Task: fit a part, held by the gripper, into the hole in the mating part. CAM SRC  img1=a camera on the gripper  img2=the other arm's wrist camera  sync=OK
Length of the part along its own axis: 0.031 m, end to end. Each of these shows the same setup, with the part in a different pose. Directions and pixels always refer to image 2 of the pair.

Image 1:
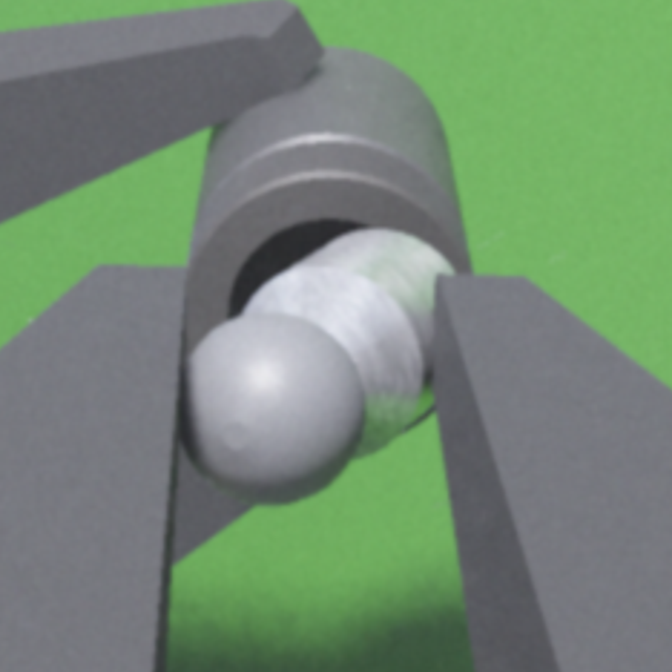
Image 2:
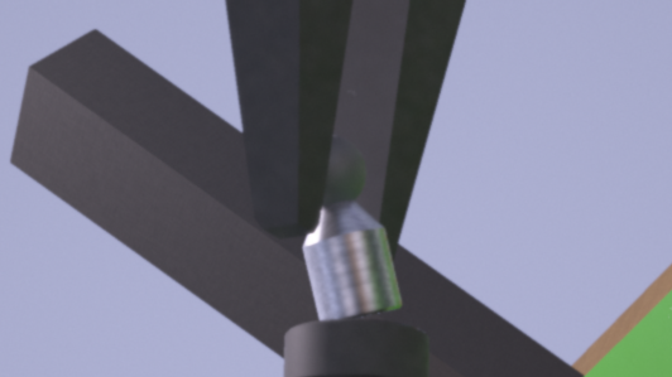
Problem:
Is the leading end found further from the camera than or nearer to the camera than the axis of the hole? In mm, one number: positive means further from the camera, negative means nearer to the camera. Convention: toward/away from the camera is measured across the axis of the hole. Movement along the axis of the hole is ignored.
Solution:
4.3
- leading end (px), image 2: (361, 316)
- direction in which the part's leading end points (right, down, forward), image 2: [0.23, 0.97, 0.03]
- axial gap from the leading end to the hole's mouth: 4.4 mm

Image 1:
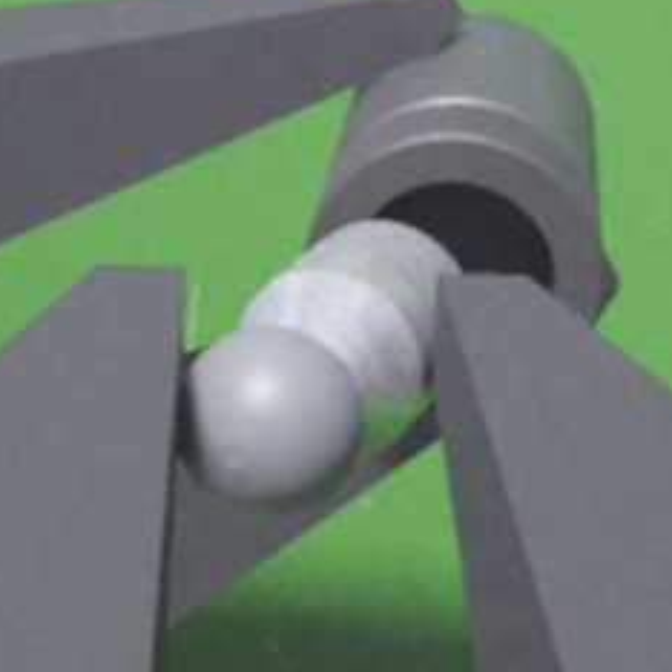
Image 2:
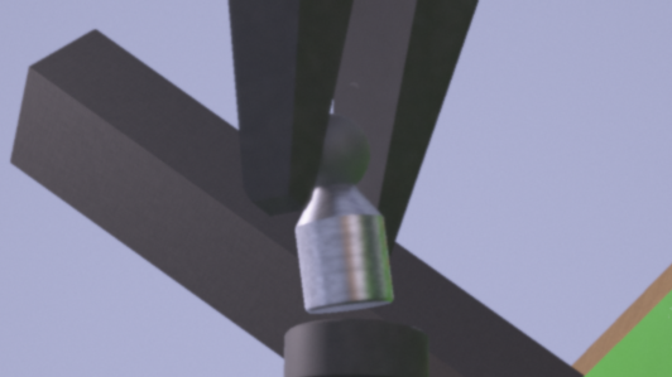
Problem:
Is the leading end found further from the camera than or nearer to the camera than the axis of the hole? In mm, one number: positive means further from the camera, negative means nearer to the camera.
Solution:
-4.8
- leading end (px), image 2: (350, 307)
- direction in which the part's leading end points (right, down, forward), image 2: [0.13, 0.99, -0.02]
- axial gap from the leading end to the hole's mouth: 3.4 mm

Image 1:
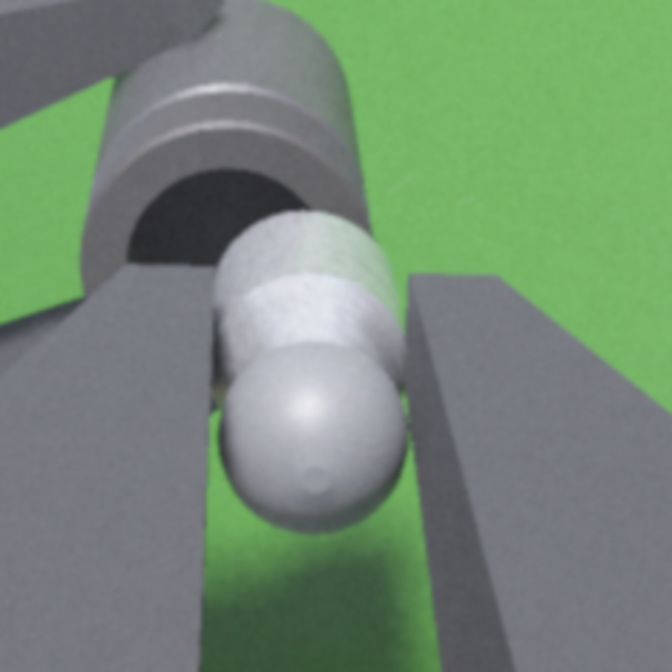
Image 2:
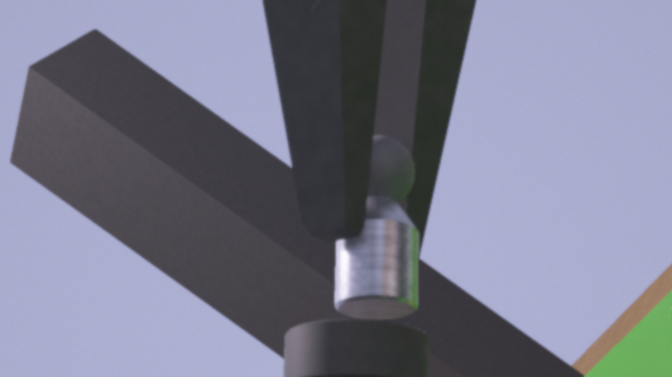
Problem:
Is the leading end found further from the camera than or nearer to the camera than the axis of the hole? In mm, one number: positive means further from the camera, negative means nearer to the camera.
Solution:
5.0
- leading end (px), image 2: (376, 309)
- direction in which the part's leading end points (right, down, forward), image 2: [-0.02, 0.98, -0.21]
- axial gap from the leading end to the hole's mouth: 5.9 mm

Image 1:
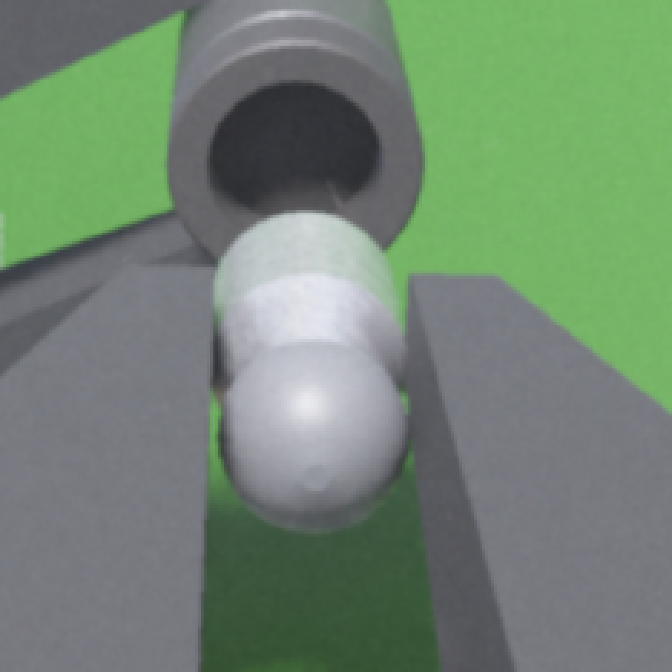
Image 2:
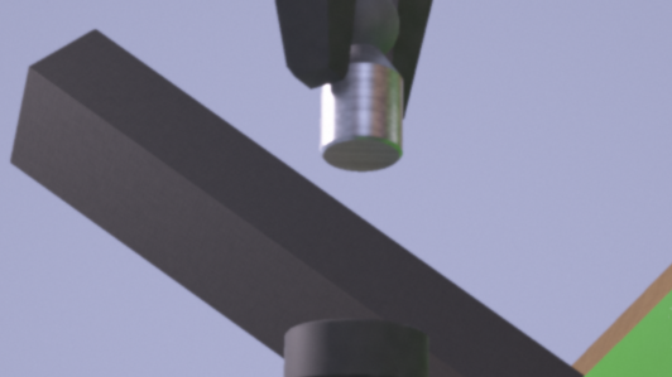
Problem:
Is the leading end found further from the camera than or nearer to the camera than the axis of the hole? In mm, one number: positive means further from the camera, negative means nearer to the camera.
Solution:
-0.1
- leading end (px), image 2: (361, 156)
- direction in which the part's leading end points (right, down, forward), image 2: [-0.02, 0.98, -0.22]
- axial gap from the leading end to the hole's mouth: 31.2 mm
